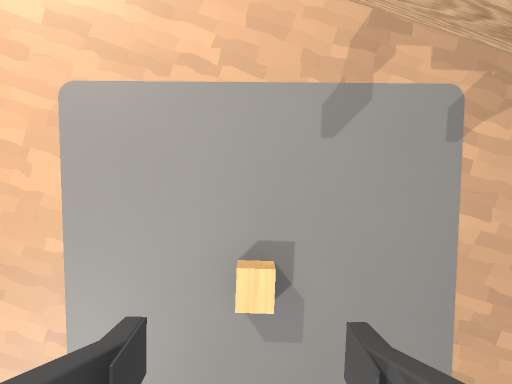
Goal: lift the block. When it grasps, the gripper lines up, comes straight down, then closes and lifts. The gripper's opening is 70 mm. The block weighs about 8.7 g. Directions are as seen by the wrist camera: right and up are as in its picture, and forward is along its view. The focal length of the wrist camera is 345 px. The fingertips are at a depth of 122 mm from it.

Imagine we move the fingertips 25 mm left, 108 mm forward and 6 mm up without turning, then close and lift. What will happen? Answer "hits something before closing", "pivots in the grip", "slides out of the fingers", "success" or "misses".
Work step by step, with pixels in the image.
Open fingertips: (161, 263) and (266, 266)
Their height above the table: 11 mm
Way in: a finger hits the block at (267, 268).
Answer: hits something before closing

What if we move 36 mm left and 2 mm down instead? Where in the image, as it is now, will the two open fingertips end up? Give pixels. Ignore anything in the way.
(44, 350) and (243, 355)

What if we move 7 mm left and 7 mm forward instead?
(133, 336) and (321, 340)
